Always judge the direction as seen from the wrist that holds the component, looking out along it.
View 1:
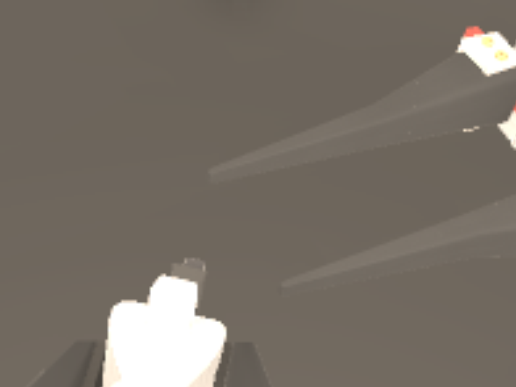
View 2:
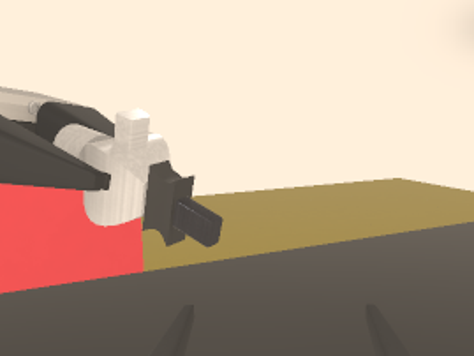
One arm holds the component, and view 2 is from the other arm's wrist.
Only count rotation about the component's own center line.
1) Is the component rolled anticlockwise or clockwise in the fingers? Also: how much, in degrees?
16° clockwise

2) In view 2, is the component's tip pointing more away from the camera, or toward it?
toward
